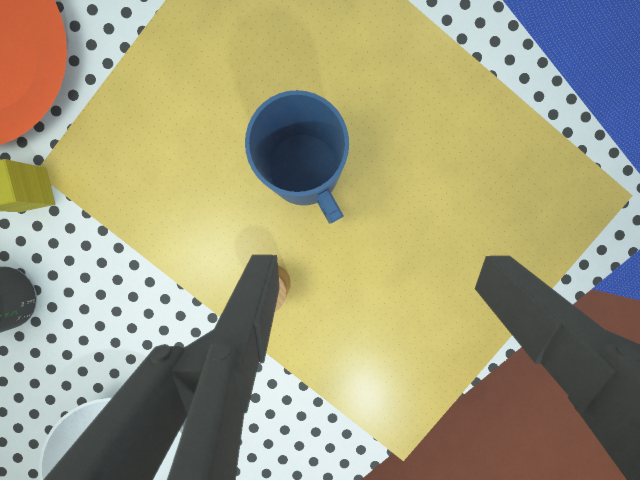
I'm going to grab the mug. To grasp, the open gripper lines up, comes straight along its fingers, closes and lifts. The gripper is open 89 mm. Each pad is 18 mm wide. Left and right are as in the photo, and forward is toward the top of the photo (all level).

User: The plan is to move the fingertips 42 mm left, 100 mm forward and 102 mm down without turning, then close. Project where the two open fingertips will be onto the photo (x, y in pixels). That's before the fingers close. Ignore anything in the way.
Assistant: [243, 126] and [354, 126]

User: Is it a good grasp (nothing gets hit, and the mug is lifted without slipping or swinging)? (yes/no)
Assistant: yes
